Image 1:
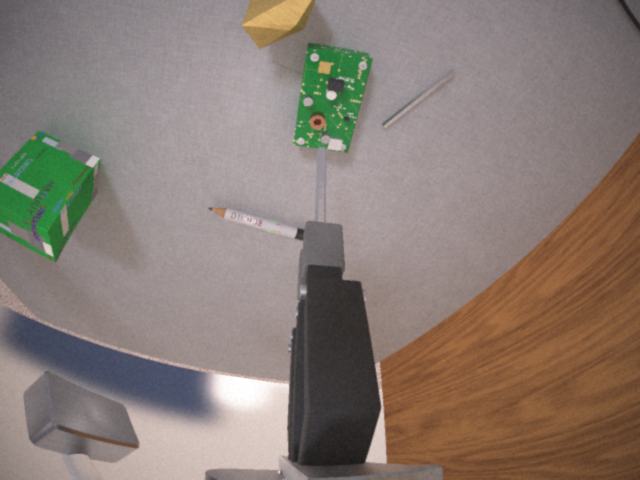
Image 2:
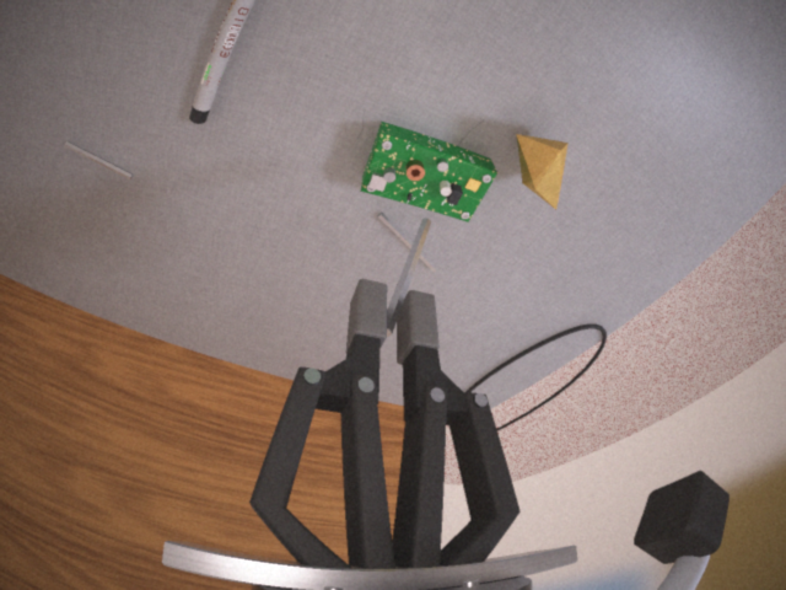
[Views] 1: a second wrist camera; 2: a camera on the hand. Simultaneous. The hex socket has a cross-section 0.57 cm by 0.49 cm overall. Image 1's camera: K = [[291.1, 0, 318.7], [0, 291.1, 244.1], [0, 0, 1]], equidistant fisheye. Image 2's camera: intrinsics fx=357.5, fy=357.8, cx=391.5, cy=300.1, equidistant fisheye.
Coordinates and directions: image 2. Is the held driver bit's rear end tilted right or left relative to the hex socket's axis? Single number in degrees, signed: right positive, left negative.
-14.8

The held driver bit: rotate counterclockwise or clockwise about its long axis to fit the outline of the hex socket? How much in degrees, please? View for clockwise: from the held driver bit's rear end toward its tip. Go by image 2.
Hard to tell from this view: somewhere between 28.0 degrees clockwise and 4.0 degrees counterclockwise. A closer look or another angle would help.

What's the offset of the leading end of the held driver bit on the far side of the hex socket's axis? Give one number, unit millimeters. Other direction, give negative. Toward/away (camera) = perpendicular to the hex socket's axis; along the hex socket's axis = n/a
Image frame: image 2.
3.6

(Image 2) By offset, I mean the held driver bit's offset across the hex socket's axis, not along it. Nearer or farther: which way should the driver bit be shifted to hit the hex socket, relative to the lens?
Nearer

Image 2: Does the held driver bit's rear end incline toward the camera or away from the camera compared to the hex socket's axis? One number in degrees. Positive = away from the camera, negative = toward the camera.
-6.2

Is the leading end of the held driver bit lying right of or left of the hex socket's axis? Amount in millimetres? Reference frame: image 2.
2.8 mm right

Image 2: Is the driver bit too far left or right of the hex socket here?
right
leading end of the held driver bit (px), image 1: (321,149)
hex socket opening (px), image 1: (317,122)
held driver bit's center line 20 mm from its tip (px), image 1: (321,178)
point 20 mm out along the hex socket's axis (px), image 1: (317,136)
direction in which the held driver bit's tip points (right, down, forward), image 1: [0.02, -0.91, 0.41]
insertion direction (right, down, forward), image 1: [0.00, -0.77, 0.64]
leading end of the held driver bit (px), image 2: (426,221)
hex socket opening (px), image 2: (415,173)
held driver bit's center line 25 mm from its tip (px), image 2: (415,252)
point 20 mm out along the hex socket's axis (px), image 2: (417,191)
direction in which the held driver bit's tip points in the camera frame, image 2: [0.27, -0.69, 0.67]
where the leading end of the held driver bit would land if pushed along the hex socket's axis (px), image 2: (421,177)
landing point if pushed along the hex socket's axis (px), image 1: (321,117)
